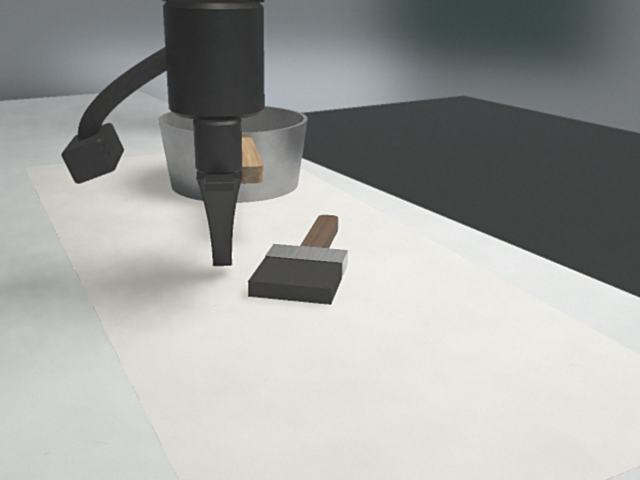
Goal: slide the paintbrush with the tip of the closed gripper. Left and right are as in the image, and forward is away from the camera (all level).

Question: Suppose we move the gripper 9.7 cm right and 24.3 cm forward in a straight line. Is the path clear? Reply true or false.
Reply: false
